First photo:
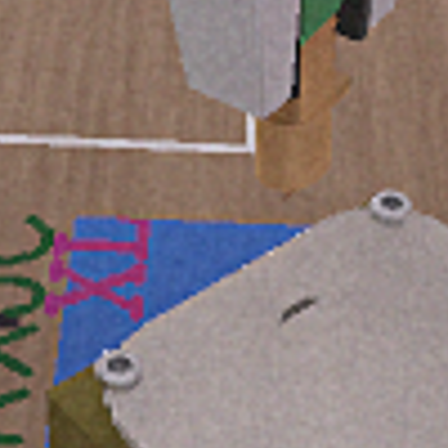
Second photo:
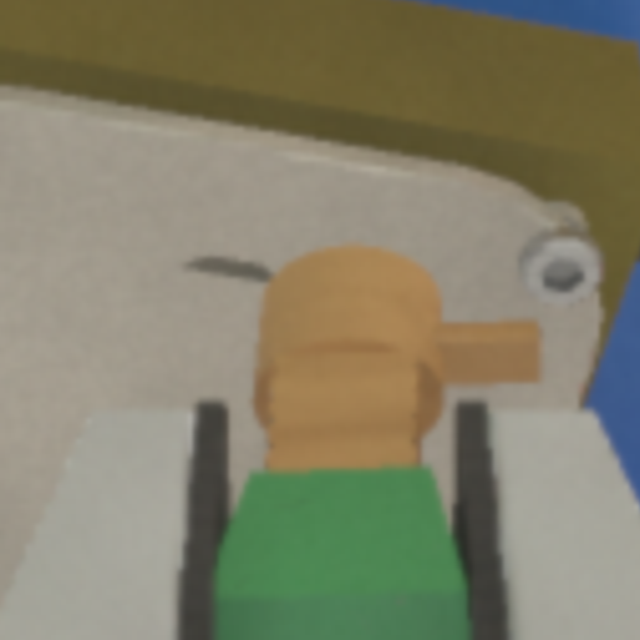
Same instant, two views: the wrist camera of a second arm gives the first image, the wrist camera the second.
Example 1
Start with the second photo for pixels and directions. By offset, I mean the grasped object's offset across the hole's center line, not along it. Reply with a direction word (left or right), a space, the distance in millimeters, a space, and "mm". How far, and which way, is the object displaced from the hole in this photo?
right 9.0 mm

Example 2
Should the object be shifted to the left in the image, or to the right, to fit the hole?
It should be shifted to the left.

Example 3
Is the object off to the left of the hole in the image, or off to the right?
It's off to the right.

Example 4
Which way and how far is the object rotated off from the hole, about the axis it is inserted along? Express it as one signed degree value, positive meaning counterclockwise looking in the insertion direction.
+16.2°

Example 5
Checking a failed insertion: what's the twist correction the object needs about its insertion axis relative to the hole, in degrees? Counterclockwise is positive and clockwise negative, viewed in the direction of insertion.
-16.2°

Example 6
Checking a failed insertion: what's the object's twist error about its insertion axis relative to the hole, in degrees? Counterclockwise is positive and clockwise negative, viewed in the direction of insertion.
16.2°

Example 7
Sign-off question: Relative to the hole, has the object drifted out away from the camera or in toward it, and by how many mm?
In toward the camera, 8.4 mm

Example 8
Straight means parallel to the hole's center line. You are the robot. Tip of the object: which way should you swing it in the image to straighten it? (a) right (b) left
b

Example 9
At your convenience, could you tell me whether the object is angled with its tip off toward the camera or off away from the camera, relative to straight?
Away

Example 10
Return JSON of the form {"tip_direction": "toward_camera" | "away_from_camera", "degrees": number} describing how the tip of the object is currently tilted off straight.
{"tip_direction": "away_from_camera", "degrees": 3.4}

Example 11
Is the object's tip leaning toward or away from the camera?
It's leaning away from the camera.
